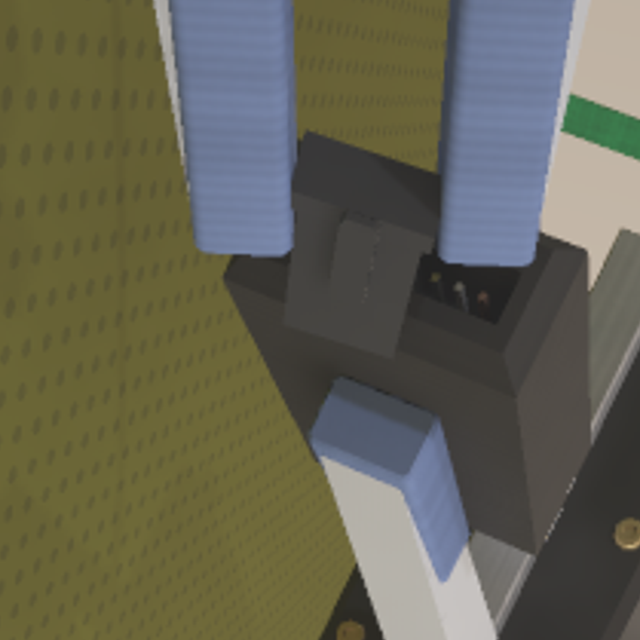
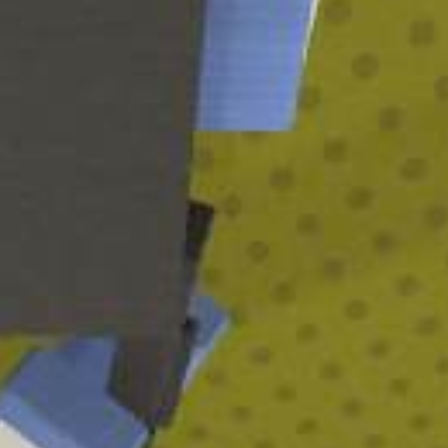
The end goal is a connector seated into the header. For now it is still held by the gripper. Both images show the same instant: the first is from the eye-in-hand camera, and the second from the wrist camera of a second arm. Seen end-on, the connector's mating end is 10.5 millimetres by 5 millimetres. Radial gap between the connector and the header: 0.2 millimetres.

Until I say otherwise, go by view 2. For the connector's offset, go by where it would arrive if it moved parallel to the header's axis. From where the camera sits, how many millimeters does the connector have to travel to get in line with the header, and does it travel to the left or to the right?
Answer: 8.0 mm, to the left
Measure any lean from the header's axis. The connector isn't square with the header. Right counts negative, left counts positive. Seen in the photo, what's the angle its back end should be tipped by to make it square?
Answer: -11°
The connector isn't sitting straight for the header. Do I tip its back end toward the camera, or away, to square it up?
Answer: Away
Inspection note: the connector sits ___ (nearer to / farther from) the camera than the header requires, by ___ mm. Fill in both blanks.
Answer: Farther from, 7.8 mm
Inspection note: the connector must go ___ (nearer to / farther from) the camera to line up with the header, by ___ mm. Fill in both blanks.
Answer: Nearer to, 7.8 mm
